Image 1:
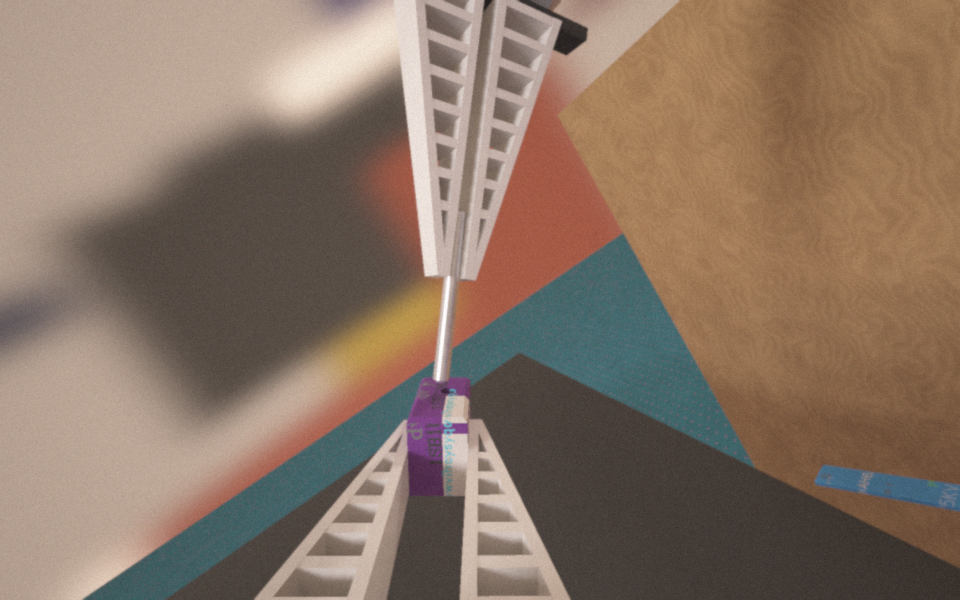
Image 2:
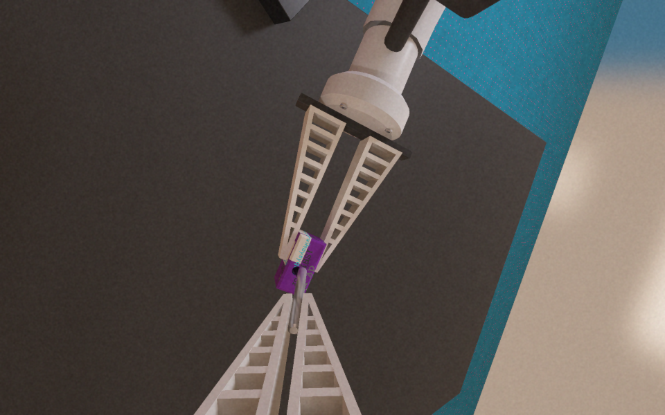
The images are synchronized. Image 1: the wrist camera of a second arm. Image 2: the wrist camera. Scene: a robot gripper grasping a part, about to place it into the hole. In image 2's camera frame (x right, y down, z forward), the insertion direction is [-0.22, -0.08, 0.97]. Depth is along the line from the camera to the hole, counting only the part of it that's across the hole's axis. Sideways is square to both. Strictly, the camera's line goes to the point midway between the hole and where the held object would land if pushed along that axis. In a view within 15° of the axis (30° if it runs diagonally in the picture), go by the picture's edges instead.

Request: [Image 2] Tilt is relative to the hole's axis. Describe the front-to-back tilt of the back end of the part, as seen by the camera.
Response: Leaning away from the camera

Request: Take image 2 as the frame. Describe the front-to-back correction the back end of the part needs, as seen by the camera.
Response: Leaning toward the camera

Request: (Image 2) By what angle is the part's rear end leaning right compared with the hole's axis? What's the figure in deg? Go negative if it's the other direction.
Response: -14.0

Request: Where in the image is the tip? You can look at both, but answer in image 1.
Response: (440,382)

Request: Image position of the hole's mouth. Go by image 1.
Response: (448,390)

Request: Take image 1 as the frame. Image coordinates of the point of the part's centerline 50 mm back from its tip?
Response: (455,239)

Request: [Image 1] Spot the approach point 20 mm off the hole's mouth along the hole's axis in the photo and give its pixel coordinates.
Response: (447,335)

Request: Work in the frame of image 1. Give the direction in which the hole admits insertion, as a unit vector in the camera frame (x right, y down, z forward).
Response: [0.01, 0.98, 0.18]

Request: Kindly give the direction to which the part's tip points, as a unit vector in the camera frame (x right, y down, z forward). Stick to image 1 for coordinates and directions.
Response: [-0.10, 0.99, -0.05]

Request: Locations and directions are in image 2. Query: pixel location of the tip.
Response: (302,270)

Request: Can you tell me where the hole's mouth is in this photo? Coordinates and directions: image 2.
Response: (296,271)

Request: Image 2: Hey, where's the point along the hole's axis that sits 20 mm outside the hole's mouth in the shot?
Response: (300,280)

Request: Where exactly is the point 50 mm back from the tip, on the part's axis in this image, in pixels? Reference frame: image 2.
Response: (295,316)

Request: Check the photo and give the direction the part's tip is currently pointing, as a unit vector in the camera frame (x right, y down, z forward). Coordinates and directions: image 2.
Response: [-0.03, -0.24, 0.97]

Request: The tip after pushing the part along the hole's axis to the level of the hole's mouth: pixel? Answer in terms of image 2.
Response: (301,269)

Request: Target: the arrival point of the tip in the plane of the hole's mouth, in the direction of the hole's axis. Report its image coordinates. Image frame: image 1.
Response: (441,393)

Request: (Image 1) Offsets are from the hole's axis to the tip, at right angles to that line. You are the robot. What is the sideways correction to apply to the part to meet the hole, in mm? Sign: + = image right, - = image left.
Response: +2.7 mm

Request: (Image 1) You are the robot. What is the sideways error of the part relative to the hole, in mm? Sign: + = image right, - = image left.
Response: -2.7 mm
